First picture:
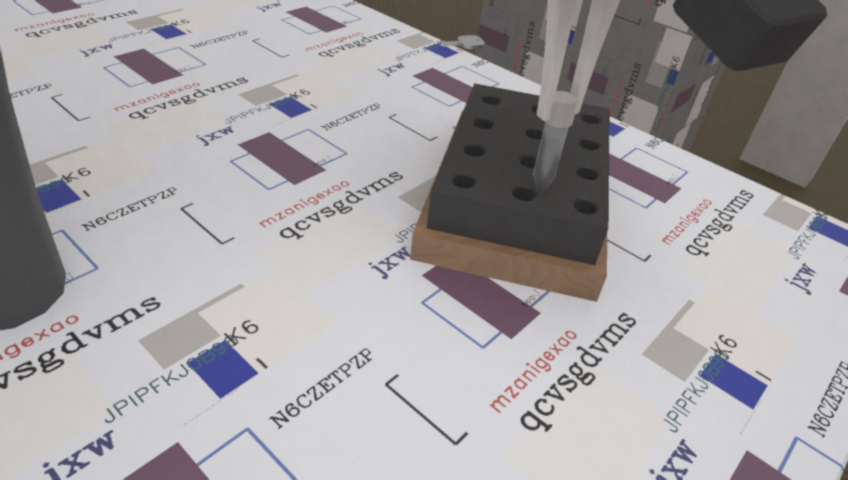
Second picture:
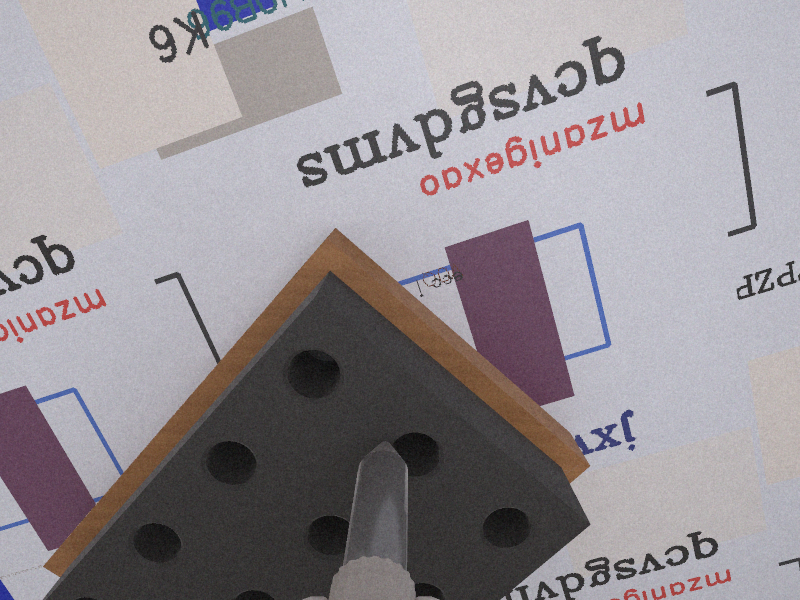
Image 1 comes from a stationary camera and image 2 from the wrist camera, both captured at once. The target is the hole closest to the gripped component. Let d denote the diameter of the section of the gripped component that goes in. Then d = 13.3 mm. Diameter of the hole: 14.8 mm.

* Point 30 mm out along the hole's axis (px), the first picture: [533, 152]
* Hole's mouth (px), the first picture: [524, 192]
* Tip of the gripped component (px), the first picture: [539, 192]
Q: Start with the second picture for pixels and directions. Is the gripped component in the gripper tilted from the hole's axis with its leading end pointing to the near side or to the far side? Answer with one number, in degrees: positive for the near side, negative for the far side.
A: 1.8
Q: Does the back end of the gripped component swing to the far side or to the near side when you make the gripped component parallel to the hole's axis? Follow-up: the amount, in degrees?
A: Near side, 1.8 degrees
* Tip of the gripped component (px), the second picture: [385, 446]
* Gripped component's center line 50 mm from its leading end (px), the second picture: [372, 592]
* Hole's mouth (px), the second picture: [415, 457]
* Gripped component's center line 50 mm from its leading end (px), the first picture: [558, 119]
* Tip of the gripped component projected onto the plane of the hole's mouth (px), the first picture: [539, 193]
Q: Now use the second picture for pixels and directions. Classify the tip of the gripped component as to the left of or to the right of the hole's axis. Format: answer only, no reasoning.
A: Left
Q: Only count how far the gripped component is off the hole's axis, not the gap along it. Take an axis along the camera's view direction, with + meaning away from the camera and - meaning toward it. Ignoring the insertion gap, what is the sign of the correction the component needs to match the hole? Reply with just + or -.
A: +
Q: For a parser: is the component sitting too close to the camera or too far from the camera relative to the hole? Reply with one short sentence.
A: It is too close to the camera.
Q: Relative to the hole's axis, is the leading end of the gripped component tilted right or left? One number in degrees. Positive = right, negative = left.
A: 1.5
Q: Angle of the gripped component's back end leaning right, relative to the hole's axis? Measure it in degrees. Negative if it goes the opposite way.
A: -1.5
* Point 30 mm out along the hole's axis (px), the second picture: [419, 529]
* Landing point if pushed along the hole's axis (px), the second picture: [385, 443]
